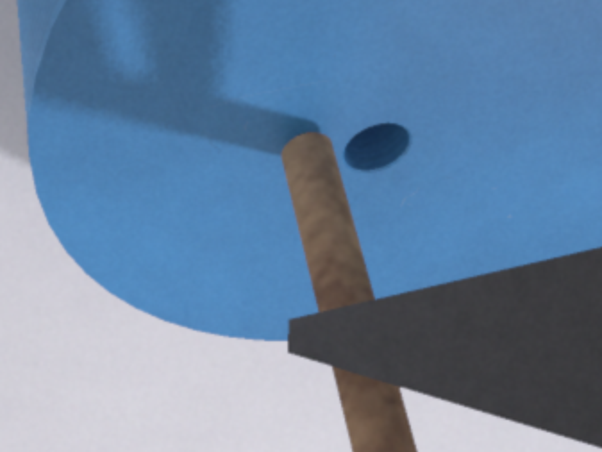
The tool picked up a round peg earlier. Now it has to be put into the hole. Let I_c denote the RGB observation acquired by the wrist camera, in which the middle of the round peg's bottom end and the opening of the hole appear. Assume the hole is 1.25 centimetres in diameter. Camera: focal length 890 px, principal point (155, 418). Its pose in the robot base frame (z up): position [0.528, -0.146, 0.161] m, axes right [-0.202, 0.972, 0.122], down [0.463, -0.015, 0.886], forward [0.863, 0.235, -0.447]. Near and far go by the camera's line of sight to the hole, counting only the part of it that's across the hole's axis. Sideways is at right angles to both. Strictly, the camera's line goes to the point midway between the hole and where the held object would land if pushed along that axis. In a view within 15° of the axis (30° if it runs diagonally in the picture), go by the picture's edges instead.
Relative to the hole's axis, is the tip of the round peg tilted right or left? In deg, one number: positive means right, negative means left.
0

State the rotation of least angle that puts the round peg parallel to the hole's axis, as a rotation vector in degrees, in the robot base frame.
[0, 0, 0]

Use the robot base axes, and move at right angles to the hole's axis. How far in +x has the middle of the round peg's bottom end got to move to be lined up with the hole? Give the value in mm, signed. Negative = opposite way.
1.0

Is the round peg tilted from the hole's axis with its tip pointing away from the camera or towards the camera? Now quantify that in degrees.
0°

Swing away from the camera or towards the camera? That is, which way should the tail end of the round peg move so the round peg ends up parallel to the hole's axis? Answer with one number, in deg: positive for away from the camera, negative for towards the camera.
0

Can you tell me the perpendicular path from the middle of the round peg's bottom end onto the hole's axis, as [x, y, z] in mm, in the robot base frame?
[1.0, 15.3, 0.0]

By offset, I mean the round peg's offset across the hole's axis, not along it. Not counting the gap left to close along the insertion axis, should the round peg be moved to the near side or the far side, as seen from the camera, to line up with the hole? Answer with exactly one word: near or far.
far

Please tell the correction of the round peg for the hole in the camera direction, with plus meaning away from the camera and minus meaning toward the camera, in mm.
+9.1 mm

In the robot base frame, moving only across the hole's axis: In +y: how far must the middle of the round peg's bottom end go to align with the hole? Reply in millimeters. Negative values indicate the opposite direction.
15.3
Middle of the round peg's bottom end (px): (305, 146)
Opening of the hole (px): (376, 148)
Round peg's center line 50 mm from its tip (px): (366, 381)
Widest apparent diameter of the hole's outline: 69 px
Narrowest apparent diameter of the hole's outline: 42 px
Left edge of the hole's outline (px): (344, 160)
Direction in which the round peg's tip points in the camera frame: [-0.12, -0.89, 0.44]
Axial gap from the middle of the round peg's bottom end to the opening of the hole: 1.3 mm
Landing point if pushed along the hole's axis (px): (303, 140)
